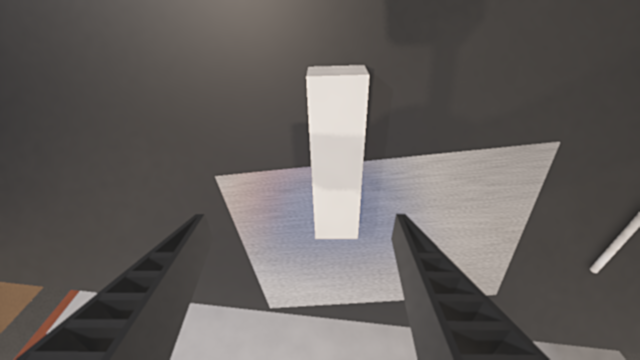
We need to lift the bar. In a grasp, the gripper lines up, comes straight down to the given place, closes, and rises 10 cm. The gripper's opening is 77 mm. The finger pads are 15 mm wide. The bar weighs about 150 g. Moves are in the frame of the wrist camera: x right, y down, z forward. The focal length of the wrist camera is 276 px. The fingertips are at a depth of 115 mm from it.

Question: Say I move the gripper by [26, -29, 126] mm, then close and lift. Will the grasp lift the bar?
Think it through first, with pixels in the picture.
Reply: Open fingertips: [296, 169] and [384, 169]
Their height above the table: 10 mm
Way in: clear.
The fingers overlap it by 16 mm from their tips.
Width at the pads: 40 mm
Once gripped, the pads press on it head-on.
Weight: about 150 g
Center of mass: [336, 164], 6 mm horizontally from the middle of where it's gripped
The pads can hold that.
Answer: Yes

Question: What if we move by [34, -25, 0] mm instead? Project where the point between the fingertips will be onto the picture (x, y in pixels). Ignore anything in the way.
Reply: [381, 166]

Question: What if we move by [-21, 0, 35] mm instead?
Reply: [267, 215]
